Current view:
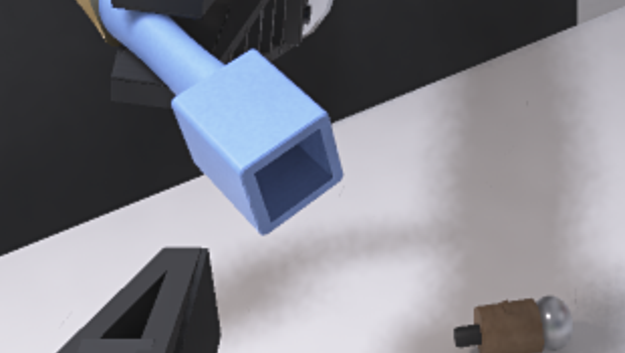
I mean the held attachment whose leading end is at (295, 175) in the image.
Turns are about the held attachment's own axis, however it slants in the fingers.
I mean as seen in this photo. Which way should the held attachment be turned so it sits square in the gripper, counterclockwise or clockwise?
Clockwise
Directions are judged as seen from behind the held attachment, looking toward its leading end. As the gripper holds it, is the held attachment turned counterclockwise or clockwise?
Clockwise
